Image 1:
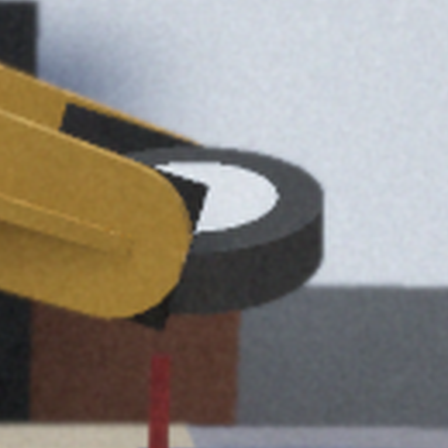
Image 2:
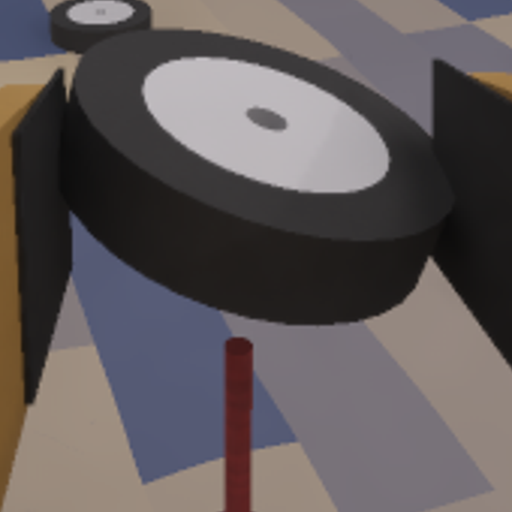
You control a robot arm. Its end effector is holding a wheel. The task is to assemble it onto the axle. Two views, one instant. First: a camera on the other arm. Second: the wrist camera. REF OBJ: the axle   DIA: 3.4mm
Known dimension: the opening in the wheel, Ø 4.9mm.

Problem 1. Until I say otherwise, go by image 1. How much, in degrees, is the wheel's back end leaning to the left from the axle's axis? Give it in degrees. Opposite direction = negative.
+3
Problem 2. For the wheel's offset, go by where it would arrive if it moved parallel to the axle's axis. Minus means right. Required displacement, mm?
4 mm
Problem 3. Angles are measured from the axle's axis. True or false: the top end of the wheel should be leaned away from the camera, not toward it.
True
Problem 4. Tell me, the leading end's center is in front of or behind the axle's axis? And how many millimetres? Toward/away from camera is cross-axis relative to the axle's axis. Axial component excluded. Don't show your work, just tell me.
1 mm in front
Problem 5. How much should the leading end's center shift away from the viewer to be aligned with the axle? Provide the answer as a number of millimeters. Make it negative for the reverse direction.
+1
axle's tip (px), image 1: [161, 355]
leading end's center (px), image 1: [190, 256]
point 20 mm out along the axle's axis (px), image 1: [165, 239]
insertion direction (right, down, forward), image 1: [-0.02, 0.99, 0.16]
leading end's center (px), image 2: [238, 200]
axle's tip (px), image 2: [238, 346]
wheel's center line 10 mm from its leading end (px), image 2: [264, 126]
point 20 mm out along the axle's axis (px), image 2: [238, 202]
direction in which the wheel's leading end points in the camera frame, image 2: [-0.27, 0.88, 0.40]
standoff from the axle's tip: 17 mm
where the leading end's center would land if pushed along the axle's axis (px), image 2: [237, 321]
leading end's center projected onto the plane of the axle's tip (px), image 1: [187, 357]
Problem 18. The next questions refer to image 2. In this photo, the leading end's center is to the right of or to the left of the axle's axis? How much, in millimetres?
0 mm
